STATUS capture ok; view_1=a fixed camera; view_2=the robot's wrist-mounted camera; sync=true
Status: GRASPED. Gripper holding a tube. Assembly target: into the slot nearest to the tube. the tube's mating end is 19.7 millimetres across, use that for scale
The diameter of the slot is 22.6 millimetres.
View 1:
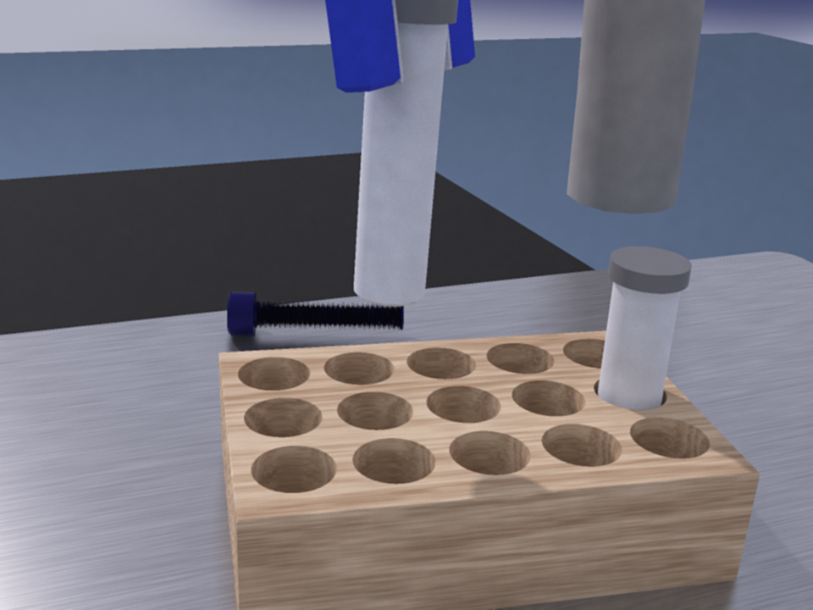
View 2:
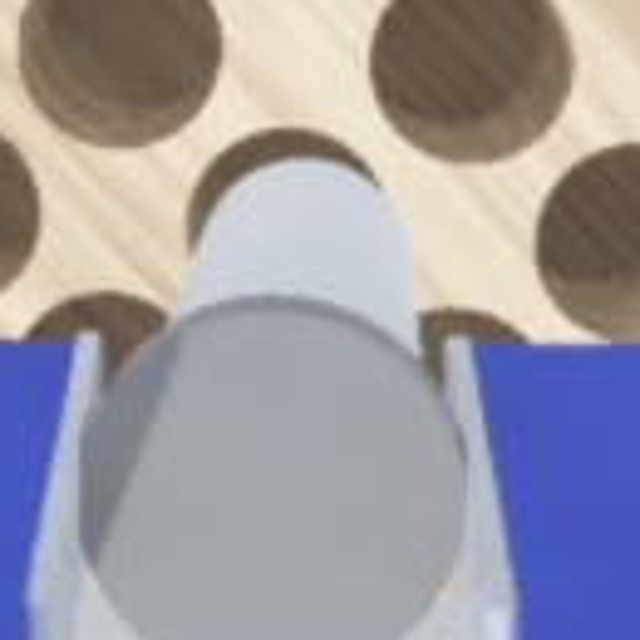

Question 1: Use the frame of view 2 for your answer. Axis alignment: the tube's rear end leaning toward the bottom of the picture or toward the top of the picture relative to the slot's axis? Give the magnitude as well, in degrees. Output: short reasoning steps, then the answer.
Tip at (305,262)
50 mm back along its center line: (287,389)
If it were straight, that would be at (312,396)
The difference has a component of 7.2 px toward the top of the picture
At about 13.42 px/mm, that's 7.2 / 13.42 = 0.5 mm
Its rear end leans asin(0.5 / 50) = 1° that way, so its tip points toward the bottom of the picture
=> Up, 1°

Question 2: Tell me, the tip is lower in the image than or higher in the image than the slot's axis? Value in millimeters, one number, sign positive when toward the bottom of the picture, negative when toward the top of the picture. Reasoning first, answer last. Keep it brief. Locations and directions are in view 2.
Tip at (305,262), slot at (288,228)
Gap along the axis ≈ 38.9 mm
Pushed straight in, it lands at (301,193)
Its miss has a component of 35.3 px toward the top of the picture
Scale that way ≈ 9.01 px/mm
Offset = 35.3 / 9.01 = 3.9 mm
=> -3.9

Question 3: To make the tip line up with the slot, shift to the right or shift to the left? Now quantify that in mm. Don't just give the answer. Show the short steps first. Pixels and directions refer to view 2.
Tip at (305,262), slot at (288,228)
Gap along the axis ≈ 38.9 mm
Pushed straight in, it lands at (301,193)
Its miss has a component of 13.2 px to the right
Scale that way ≈ 9.15 px/mm
Offset = 13.2 / 9.15 = 1.4 mm
=> Left, 1.4 mm

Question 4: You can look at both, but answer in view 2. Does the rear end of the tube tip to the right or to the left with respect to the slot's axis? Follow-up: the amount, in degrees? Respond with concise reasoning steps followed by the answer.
Tip at (305,262)
50 mm back along its center line: (287,389)
If it were straight, that would be at (312,396)
The difference has a component of 25.9 px to the left
At about 13.88 px/mm, that's 25.9 / 13.88 = 1.9 mm
Its rear end leans asin(1.9 / 50) = 2° that way, so its tip points to the right
=> Left, 2°
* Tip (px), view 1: (389,293)
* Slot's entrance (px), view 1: (375,410)
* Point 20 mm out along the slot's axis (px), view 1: (377,349)
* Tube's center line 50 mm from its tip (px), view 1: (402,113)
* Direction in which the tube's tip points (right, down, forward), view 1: [-0.07, 0.92, 0.38]
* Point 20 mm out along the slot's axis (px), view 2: (288,264)
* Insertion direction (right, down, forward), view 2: [0.02, -0.13, 0.99]
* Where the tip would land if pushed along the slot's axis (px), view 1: (384,416)

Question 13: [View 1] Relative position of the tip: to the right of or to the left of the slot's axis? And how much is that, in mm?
Right, 2.7 mm

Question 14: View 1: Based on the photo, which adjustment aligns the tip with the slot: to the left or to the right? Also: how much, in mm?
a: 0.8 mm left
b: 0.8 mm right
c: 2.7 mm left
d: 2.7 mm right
c

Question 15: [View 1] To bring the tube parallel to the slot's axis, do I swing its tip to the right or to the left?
Right

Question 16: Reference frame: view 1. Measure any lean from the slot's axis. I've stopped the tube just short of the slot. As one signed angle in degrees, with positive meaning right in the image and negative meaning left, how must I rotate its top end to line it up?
-2°

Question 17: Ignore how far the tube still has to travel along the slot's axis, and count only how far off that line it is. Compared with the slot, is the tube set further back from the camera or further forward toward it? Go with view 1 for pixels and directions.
Further forward

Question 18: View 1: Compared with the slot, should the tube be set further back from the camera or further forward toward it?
Further back
